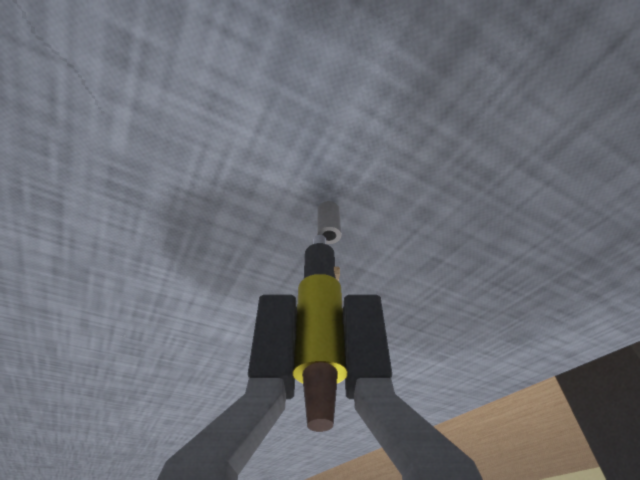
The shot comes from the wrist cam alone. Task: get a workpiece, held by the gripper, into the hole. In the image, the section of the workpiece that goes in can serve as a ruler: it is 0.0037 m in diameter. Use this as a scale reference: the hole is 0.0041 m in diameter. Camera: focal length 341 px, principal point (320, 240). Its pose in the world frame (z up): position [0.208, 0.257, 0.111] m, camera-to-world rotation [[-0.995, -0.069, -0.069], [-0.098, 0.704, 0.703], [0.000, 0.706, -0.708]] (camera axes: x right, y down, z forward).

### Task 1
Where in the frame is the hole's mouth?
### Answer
(329, 235)
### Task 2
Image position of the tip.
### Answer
(319, 239)
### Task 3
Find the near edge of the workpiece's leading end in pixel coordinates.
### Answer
(319, 234)
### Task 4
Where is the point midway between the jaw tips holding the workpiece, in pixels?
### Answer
(320, 309)
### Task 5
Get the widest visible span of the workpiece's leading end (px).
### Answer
13 px
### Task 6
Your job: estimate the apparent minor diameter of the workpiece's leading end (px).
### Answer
9 px
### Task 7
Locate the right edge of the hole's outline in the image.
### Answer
(336, 235)
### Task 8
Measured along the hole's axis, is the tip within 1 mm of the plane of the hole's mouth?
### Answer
Yes
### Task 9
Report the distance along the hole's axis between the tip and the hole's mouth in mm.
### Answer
0.2 mm
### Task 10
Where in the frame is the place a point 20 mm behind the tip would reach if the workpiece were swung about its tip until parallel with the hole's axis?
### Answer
(319, 296)
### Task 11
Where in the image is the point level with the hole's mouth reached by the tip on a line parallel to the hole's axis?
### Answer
(319, 238)
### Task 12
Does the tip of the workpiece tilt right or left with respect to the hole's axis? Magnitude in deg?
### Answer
0 degrees
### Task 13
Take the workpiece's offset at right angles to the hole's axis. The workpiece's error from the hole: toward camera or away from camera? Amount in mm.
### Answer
Away from camera, 1.1 mm.
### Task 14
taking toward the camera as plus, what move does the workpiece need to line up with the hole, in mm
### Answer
+1.1 mm
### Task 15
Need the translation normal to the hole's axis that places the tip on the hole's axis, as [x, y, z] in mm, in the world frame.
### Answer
[-2.6, -1.5, 0.0]
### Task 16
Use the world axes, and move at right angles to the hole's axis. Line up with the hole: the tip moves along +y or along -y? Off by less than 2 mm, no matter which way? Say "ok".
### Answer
ok
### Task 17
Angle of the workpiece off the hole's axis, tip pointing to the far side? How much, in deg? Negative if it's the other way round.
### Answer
3
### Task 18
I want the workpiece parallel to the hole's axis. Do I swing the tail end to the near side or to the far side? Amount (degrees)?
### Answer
Far side, 3 degrees
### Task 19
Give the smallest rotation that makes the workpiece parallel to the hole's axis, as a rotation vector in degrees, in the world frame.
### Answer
[-3, 0, 0]
